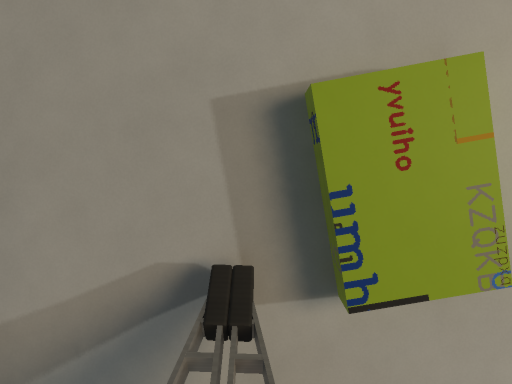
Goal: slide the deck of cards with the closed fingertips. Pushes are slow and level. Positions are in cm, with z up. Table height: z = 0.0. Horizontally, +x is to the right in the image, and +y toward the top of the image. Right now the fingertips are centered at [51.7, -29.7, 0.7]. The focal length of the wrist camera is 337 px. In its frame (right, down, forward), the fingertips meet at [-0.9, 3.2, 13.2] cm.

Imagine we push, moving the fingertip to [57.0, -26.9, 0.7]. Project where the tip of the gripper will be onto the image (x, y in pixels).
[369, 201]

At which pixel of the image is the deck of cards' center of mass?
[403, 185]

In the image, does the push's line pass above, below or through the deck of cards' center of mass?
Through it

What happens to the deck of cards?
It slides along with almost no turn.

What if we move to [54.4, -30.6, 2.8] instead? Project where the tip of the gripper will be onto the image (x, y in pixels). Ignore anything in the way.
[309, 320]
